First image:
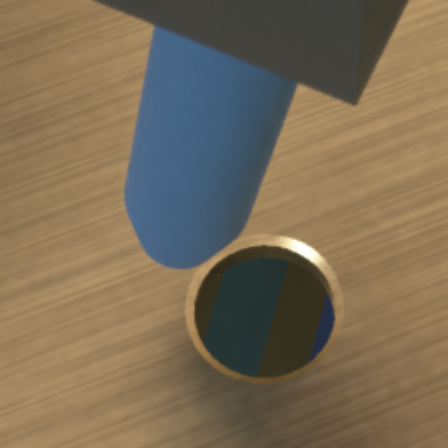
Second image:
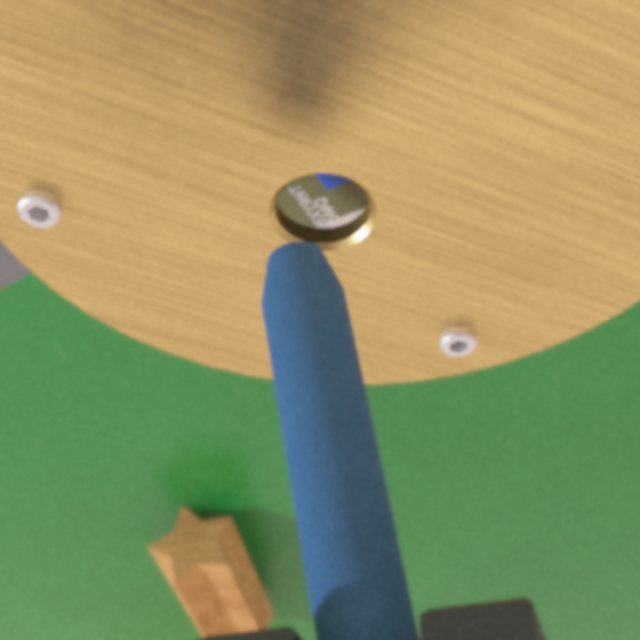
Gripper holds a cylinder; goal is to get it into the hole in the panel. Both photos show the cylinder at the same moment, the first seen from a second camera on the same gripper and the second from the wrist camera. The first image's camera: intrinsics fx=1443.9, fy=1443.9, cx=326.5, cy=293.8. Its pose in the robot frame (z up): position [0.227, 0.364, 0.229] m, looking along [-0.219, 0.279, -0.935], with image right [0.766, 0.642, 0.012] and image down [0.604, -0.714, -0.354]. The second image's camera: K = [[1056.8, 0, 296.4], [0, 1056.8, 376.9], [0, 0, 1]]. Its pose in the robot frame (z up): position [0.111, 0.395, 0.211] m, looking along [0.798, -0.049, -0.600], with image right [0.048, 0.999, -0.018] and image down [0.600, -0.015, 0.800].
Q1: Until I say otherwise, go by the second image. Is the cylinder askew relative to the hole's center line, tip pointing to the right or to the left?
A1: left
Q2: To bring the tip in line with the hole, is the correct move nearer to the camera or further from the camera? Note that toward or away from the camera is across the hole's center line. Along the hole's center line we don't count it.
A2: further
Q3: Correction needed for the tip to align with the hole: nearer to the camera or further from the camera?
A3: further
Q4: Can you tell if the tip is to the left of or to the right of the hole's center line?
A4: left
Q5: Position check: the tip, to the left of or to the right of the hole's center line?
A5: left
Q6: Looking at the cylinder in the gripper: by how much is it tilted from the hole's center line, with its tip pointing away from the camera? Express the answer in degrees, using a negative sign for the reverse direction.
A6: -6.5
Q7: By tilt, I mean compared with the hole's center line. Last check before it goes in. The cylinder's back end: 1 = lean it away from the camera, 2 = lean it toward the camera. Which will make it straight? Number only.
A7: 2
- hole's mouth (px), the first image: (264, 307)
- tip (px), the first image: (179, 231)
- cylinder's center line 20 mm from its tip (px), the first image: (218, 85)
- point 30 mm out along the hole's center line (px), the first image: (250, 134)
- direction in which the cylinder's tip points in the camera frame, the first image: [-0.21, 0.39, 0.90]
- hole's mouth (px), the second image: (322, 213)
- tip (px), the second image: (295, 258)
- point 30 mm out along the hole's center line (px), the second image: (321, 426)
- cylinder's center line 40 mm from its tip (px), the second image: (365, 625)
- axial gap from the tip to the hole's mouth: 12.1 mm
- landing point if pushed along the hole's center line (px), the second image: (297, 180)
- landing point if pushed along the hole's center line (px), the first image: (192, 291)
